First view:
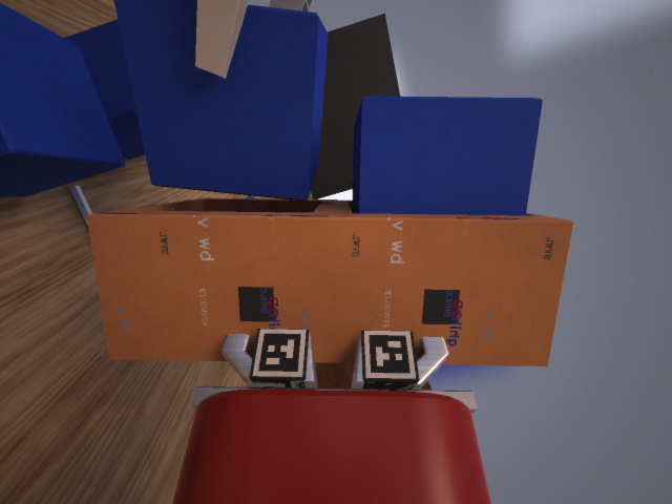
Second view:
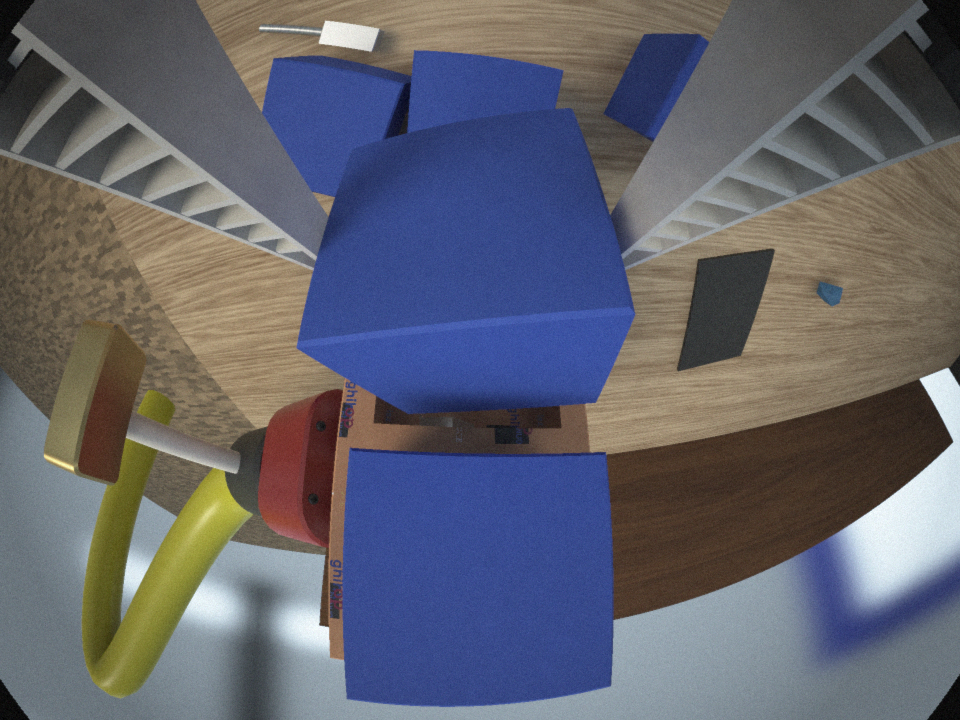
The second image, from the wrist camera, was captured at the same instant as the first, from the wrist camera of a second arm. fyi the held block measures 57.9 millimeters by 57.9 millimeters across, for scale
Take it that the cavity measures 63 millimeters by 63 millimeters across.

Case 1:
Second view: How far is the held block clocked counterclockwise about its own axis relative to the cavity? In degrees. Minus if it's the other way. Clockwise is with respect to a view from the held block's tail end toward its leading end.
0
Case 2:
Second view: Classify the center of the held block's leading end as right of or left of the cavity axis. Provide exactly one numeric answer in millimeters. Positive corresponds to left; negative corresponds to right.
-7.6
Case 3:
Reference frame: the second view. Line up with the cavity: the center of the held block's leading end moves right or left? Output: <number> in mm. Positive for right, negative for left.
-7.6
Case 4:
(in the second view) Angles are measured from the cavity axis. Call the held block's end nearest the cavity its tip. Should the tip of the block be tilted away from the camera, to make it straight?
No
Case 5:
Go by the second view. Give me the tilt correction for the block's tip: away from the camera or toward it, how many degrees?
Toward the camera, 9°
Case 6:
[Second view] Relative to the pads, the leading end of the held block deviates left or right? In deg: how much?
12 deg right
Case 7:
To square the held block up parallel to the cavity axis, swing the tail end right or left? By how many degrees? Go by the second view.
16 deg right
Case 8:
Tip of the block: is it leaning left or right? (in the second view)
Right.
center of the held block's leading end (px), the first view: [250, 171]
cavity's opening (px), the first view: [246, 204]
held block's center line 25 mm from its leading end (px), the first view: [247, 112]
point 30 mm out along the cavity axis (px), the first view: [243, 131]
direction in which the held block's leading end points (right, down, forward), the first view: [-0.10, 0.86, 0.51]
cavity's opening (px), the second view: [469, 342]
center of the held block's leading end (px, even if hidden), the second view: [496, 323]
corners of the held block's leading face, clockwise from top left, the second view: [421, 265], [570, 247], [592, 401], [411, 411]
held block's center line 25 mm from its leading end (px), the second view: [482, 282]
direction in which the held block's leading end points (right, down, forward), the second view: [0.20, 0.34, 0.92]
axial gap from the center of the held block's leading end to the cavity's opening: 14.0 mm
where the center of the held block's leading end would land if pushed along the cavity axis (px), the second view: [491, 343]
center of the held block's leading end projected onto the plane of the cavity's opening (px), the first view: [251, 203]
